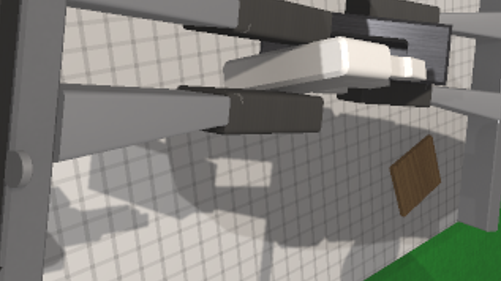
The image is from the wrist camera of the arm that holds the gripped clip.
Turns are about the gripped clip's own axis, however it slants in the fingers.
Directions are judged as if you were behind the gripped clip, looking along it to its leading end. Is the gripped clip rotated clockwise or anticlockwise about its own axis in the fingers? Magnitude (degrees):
Anticlockwise, 13.2°
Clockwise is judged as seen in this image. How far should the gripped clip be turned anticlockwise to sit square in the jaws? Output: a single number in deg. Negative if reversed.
-13.2
